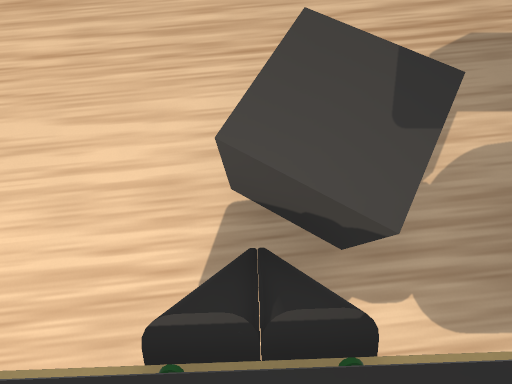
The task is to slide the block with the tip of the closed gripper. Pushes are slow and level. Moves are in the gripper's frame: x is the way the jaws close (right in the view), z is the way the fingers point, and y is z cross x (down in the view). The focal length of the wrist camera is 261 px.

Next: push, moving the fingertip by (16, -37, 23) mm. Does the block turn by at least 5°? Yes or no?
Yes

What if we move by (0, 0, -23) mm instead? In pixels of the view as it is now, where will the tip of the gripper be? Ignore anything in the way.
(257, 302)
